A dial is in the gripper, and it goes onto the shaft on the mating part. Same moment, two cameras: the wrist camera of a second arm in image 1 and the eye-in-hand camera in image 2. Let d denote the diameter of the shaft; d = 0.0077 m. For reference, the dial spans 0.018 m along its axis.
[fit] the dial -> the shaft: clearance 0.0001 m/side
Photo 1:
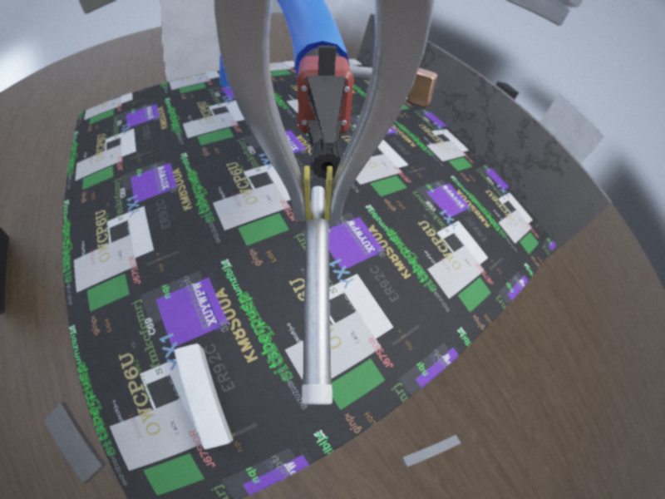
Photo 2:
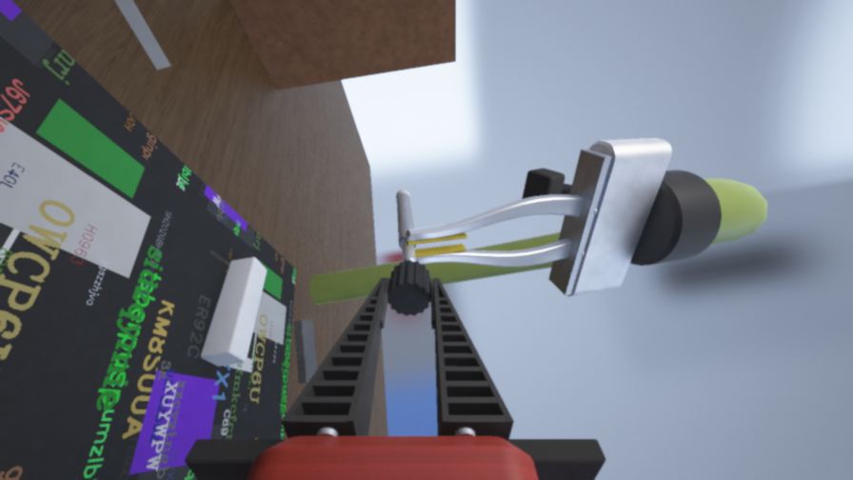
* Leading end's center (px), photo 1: [327, 166]
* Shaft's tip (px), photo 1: [317, 189]
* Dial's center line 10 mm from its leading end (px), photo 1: [326, 157]
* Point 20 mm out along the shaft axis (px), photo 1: [318, 166]
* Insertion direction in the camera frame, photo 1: [0.02, 0.86, -0.51]
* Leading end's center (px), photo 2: [410, 276]
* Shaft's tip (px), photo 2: [409, 264]
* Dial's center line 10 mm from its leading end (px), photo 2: [409, 288]
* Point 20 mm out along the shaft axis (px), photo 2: [411, 284]
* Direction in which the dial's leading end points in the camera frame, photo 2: [-0.01, -0.51, 0.86]
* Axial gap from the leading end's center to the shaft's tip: 21 mm
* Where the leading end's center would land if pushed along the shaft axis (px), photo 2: [408, 256]
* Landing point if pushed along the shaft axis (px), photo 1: [327, 190]
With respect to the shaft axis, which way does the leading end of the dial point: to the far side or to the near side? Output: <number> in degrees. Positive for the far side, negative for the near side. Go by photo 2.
-1
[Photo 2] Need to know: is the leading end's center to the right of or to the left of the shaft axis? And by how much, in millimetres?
0 mm
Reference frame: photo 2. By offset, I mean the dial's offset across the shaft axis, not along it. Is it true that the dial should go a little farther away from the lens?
Yes
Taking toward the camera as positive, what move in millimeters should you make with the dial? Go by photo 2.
-6 mm
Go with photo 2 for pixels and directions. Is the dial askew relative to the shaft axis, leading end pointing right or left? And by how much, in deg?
5° right
